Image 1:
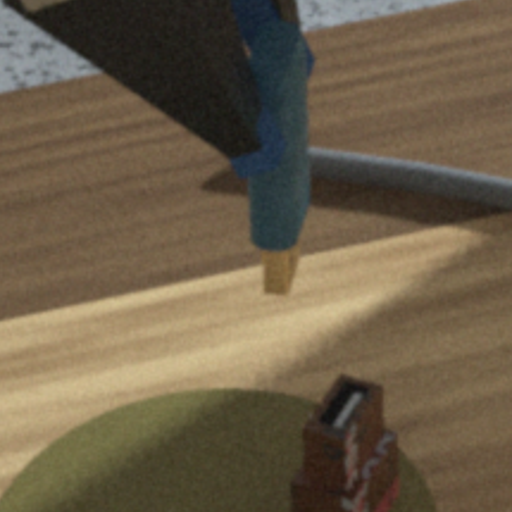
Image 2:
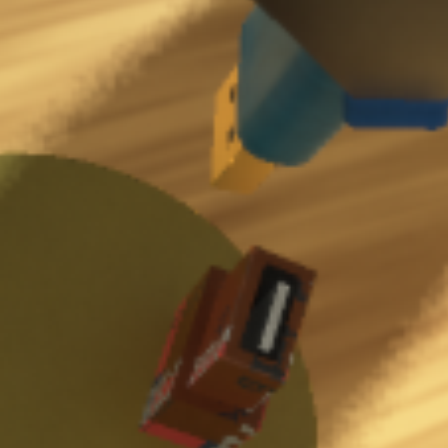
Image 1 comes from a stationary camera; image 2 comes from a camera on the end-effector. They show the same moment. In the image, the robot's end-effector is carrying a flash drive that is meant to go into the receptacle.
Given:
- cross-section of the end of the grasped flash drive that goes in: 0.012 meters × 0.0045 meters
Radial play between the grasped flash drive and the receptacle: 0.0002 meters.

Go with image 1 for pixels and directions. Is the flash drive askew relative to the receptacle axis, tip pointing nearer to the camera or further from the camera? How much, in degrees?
further, 2°

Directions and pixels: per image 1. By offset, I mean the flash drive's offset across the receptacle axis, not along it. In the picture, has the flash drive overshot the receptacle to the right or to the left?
It has overshot to the left.

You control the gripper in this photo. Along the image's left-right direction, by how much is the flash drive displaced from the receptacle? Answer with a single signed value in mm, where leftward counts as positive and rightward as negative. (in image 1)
+10 mm

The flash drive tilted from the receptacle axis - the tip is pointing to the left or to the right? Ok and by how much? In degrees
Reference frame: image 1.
left, 1°

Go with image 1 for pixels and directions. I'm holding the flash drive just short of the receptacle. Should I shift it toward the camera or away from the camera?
I should shift it toward the camera.

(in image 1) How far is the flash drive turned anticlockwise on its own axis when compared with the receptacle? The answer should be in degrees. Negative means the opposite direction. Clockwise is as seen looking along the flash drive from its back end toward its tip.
15
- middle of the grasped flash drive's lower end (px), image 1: (282, 274)
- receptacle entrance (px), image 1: (343, 404)
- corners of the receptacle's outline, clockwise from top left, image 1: (345, 380), (369, 387), (341, 429), (316, 422)
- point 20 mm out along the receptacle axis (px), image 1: (340, 320)
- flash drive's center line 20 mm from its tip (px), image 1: (279, 185)
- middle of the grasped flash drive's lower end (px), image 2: (233, 143)
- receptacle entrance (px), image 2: (270, 311)
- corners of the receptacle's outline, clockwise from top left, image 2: (265, 262), (301, 277), (275, 362), (238, 348)
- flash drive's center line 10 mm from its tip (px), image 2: (269, 98)
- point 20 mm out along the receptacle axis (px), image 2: (338, 247)
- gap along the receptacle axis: 21 mm
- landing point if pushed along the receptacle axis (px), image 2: (175, 226)
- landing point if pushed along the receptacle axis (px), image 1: (287, 364)

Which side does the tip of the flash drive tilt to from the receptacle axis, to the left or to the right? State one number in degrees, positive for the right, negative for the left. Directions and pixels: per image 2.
-1
